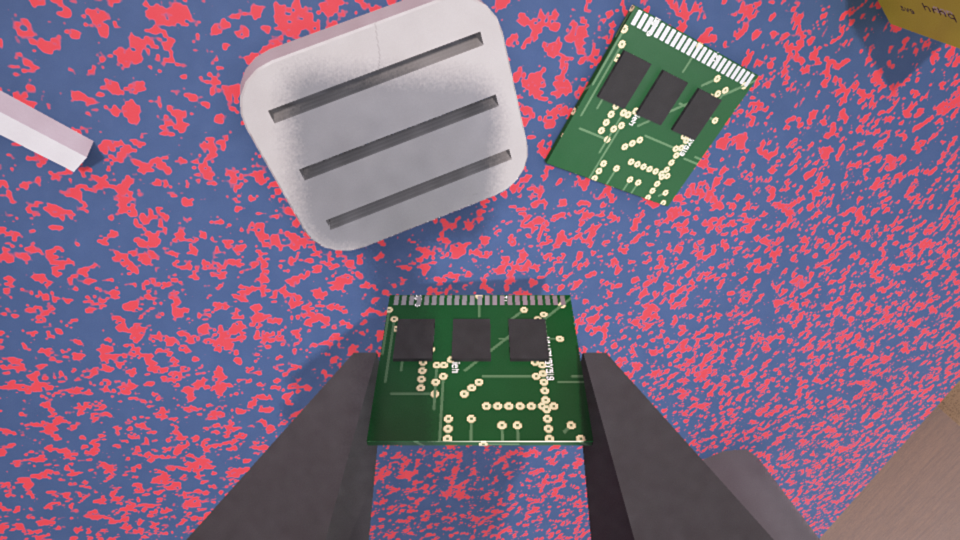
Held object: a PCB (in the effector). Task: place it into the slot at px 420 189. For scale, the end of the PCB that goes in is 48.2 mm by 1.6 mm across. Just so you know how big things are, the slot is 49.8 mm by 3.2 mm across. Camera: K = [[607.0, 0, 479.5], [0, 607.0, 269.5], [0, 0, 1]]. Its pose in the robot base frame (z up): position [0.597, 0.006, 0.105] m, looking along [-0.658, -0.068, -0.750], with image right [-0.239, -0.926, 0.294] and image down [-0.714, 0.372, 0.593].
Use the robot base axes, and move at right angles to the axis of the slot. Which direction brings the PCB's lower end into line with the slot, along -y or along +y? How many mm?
4.3 mm +y
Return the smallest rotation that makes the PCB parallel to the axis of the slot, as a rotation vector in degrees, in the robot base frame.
[17, -1, 0]
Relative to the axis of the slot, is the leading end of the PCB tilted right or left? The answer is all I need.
Right
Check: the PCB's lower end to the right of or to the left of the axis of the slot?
Right
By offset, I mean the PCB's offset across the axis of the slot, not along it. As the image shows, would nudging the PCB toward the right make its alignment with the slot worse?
Yes
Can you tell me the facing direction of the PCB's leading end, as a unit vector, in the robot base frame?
[-0.02, -0.30, -0.95]
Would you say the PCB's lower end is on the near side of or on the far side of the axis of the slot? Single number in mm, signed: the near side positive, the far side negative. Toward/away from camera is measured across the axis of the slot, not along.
-29.0
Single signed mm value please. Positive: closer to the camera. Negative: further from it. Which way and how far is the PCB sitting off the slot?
-29.0
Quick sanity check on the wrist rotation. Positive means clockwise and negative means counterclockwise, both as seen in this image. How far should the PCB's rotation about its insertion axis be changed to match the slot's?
-13.9°
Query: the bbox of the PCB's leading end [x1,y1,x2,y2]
[391, 294, 568, 298]
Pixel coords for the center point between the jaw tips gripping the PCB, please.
(480,367)
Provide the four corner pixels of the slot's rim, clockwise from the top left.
(325,220), (509,148), (511,159), (330,229)
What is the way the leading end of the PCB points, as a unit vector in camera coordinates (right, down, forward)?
[0.00, -0.67, 0.75]
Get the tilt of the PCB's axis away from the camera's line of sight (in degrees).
44.3
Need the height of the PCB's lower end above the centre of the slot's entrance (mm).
14.8
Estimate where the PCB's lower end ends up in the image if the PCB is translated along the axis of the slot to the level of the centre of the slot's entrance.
(464,264)
